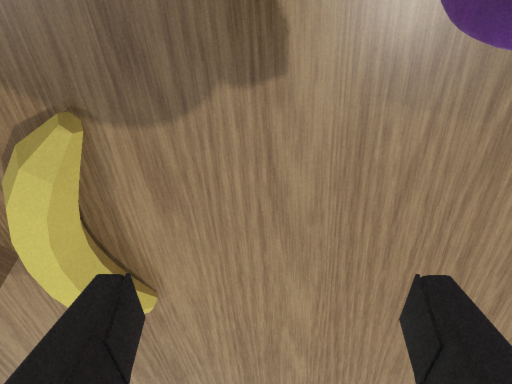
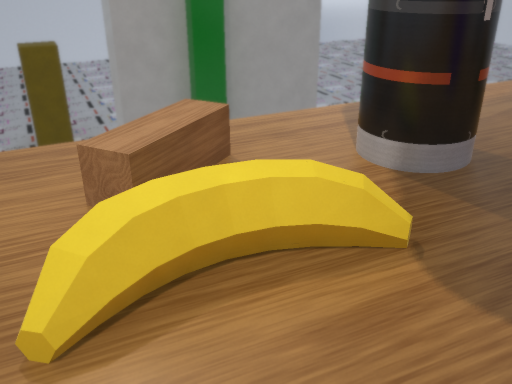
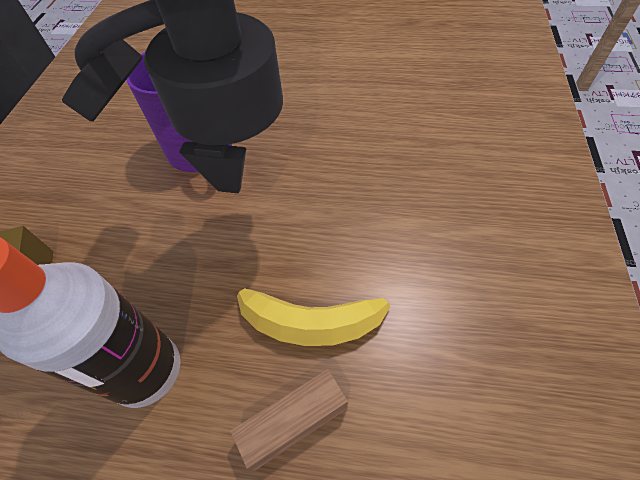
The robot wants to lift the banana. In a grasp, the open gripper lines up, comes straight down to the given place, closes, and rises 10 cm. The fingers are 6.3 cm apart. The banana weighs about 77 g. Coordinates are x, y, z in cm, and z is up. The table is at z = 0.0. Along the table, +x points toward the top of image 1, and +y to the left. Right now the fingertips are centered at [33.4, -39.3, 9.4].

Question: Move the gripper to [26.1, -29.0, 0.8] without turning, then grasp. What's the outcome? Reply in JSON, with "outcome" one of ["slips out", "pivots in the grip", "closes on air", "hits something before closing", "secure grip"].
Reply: {"outcome": "secure grip"}

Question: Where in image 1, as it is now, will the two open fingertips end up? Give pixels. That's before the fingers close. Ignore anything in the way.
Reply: [7, 235] and [127, 235]

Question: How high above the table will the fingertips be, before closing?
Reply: 0.8 cm
